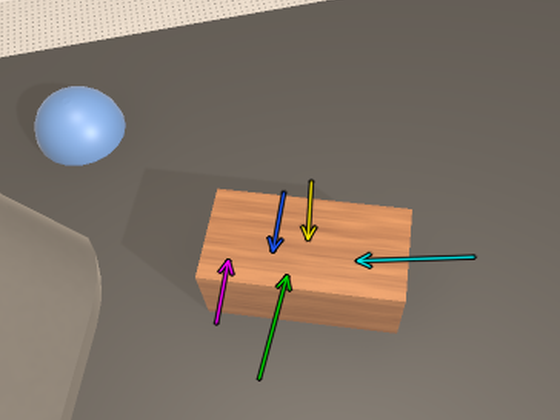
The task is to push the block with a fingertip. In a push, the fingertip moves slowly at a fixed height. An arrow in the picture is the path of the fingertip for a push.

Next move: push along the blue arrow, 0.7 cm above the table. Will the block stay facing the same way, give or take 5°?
No
